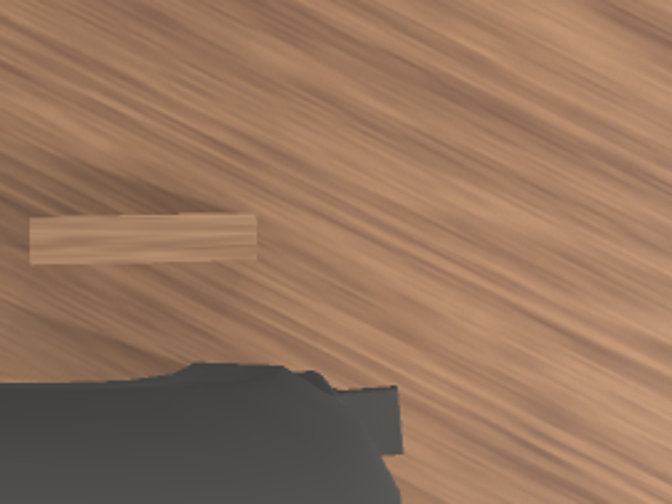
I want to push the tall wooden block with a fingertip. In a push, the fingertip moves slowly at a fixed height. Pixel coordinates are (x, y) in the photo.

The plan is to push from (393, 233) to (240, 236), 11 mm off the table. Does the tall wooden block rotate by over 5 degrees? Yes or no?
No
